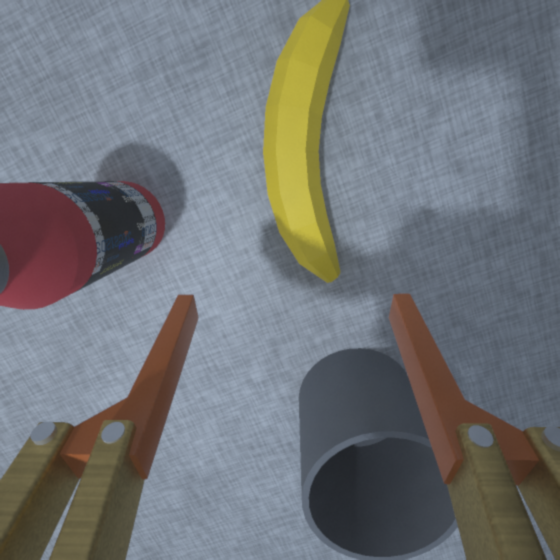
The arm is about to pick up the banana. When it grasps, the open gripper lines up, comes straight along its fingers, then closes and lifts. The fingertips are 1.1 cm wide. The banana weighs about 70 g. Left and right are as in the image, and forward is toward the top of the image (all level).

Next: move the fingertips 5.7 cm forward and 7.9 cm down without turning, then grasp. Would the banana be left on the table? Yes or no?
Yes

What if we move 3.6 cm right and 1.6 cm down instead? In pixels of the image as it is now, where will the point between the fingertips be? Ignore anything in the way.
(388, 292)

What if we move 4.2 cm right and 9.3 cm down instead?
(364, 252)

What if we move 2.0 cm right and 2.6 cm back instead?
(349, 375)

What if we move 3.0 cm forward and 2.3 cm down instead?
(293, 209)

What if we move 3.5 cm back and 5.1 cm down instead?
(291, 336)

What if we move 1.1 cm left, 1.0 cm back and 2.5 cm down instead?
(266, 308)

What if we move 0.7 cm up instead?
(292, 314)

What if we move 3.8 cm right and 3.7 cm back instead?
(396, 404)
